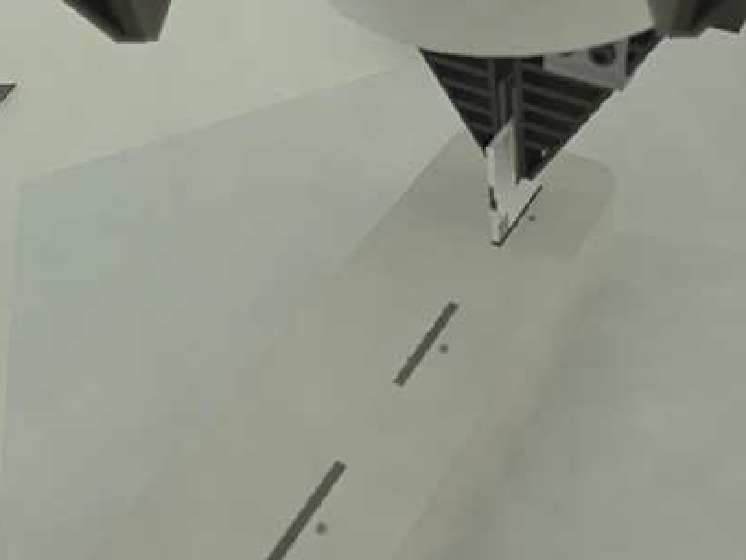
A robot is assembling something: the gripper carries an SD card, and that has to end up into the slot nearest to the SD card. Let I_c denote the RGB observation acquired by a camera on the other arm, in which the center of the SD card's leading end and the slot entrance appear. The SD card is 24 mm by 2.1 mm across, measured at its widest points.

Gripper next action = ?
It's lined up and straight, so guide it straight in.
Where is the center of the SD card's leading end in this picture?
(517, 211)
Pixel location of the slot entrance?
(517, 213)
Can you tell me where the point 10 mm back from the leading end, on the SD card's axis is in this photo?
(516, 184)
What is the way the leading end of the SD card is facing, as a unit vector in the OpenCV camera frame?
[0.09, 0.73, 0.68]
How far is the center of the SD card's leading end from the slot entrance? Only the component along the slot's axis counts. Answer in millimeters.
1 mm
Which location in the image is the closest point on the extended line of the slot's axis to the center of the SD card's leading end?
(517, 211)
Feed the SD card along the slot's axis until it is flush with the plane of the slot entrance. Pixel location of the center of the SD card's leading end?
(517, 213)
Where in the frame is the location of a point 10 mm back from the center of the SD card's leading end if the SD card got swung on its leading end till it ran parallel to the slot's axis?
(516, 184)
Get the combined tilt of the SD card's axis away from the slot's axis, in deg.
0°
